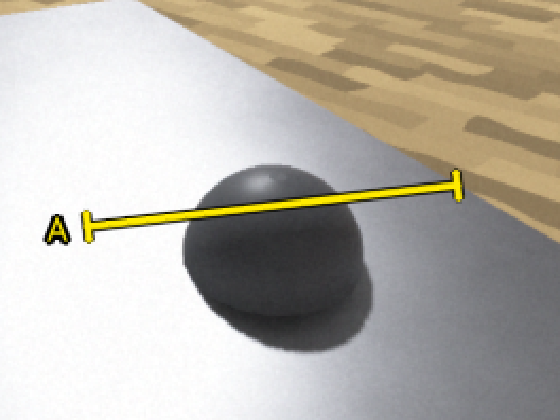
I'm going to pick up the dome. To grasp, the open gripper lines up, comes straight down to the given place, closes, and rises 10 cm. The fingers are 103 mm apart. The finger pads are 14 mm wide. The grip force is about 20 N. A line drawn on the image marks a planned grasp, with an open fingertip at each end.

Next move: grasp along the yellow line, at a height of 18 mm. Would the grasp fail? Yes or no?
Yes
